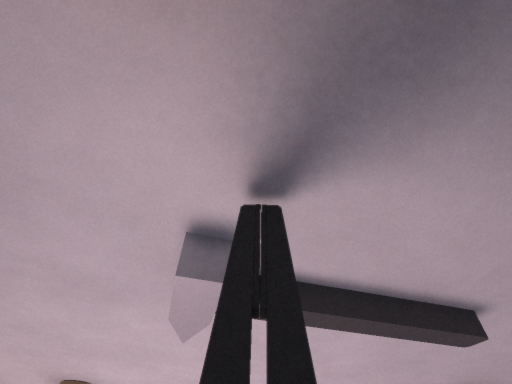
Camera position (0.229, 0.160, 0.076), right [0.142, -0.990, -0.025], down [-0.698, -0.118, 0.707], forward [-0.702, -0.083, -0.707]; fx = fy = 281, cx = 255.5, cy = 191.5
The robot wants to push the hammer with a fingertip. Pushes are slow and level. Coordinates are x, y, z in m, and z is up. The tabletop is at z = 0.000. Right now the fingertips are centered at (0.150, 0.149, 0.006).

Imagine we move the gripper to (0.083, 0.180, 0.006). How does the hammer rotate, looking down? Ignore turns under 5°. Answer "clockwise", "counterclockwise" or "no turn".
counterclockwise
